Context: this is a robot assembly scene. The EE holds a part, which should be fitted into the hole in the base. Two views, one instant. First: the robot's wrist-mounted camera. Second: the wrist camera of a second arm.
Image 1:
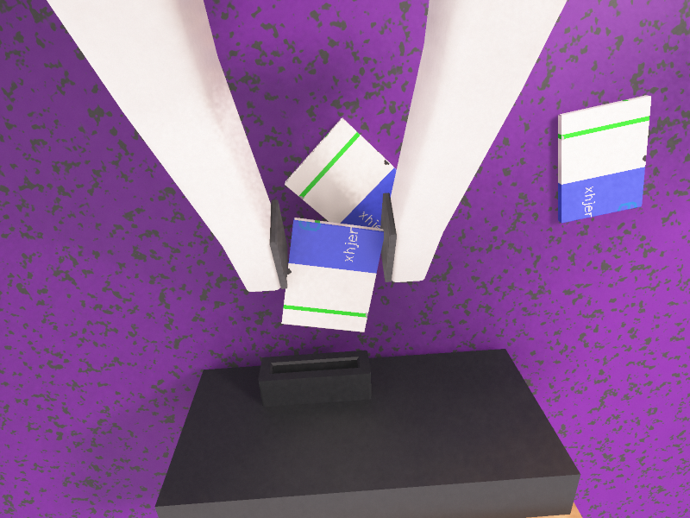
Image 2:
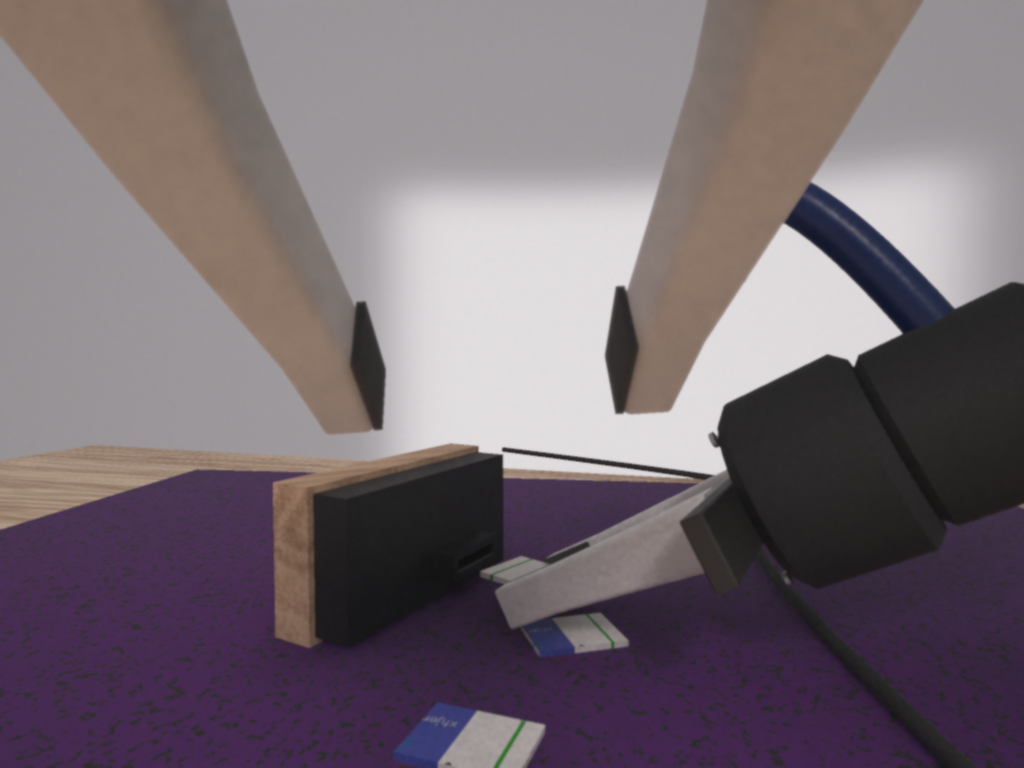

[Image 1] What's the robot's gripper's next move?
Tilt the part's rear end 12° left, pivoting on its leading end. Shift the part 3.5 mm left. Then slide it straight in.
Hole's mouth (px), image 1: (314, 365)
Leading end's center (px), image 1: (323, 326)
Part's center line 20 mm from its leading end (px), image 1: (333, 265)
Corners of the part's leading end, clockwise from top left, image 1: (282, 320), (363, 328), (364, 332), (281, 324)
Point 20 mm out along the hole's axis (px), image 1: (309, 308)
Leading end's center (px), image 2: (501, 565)
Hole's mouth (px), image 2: (476, 556)
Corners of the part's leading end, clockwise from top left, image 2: (480, 571), (520, 556), (520, 561), (480, 576)
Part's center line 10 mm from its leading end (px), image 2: (520, 571)
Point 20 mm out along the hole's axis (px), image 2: (519, 564)
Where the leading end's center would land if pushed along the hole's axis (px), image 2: (472, 560)
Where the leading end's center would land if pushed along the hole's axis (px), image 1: (326, 363)
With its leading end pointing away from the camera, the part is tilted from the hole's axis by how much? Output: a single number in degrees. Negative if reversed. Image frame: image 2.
11
